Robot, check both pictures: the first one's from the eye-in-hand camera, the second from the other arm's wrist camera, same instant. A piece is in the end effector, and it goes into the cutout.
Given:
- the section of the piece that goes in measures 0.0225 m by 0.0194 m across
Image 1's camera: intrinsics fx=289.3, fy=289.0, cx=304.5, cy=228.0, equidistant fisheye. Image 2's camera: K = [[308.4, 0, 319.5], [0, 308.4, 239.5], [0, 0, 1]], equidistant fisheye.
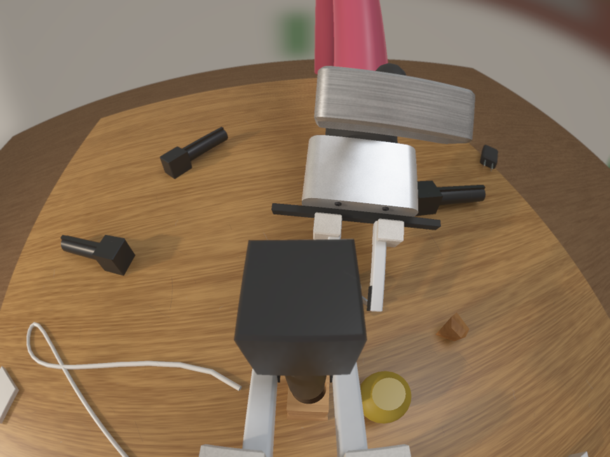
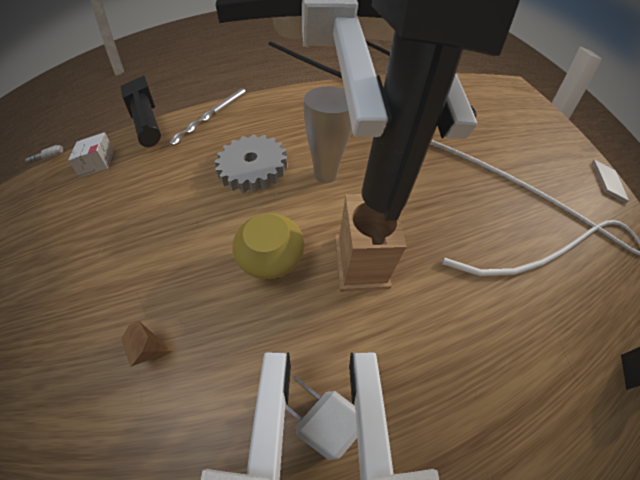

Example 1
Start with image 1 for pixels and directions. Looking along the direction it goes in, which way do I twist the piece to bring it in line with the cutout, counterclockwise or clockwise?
Twist it 2.8° clockwise.

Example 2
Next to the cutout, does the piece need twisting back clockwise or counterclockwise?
clockwise

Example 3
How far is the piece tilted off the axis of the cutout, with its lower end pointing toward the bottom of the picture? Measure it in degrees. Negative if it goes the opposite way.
0.3
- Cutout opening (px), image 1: [308, 387]
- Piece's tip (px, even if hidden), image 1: [306, 382]
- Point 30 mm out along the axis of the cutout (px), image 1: [309, 375]
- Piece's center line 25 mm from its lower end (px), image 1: [305, 371]
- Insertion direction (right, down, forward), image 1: [0.01, 0.68, 0.74]
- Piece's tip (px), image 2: [384, 196]
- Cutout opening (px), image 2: [374, 219]
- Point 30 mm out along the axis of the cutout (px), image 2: [388, 172]
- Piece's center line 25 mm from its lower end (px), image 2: [398, 150]
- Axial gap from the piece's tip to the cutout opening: 15 mm
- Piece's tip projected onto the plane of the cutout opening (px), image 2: [377, 218]
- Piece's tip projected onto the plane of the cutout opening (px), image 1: [306, 387]

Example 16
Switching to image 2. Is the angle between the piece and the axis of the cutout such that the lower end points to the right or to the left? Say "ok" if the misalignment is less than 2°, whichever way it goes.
ok

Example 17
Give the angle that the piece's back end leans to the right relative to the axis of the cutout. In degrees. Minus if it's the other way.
0.7
